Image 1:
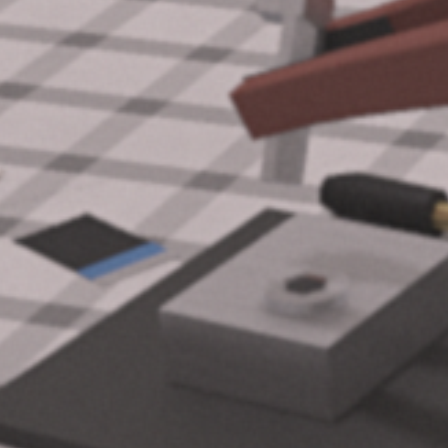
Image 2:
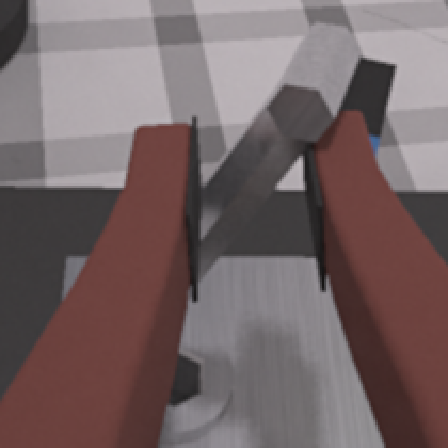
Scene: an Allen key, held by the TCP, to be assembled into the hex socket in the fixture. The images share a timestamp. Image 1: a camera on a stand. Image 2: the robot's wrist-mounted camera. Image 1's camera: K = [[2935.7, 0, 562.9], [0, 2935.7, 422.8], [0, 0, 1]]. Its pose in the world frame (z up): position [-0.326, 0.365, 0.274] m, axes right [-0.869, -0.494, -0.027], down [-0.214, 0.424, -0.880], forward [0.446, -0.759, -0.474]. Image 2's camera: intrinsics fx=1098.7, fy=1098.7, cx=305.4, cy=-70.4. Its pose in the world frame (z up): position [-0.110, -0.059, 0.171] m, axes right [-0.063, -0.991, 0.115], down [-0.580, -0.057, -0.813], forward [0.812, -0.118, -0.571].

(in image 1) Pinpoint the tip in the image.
[280, 183]

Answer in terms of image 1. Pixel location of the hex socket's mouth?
[304, 284]

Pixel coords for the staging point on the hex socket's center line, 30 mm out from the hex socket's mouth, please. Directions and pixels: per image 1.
[294, 144]

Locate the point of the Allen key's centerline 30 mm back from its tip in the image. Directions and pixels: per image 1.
[303, 30]

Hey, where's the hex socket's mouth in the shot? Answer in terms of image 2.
[174, 376]

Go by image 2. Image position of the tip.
[177, 263]

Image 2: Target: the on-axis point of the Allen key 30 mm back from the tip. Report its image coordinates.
[288, 120]

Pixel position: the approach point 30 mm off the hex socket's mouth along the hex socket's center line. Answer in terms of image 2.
[185, 242]

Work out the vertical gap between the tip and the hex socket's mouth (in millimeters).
21.3 mm

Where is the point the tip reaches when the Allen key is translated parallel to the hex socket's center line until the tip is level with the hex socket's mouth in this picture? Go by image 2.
[170, 354]

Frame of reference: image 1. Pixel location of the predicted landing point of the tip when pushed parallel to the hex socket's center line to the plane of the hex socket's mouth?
[288, 282]

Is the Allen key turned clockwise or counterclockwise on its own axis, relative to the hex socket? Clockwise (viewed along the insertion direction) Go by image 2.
Clockwise

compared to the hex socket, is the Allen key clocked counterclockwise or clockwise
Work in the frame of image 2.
clockwise

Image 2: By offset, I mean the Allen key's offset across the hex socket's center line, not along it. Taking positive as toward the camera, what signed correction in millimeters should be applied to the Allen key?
+3.4 mm

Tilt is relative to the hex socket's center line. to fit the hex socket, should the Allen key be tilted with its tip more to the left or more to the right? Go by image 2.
right

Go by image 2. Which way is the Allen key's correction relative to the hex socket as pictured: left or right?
Right

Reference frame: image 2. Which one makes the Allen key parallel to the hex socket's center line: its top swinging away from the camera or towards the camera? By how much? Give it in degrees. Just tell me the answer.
Towards, 3 deg
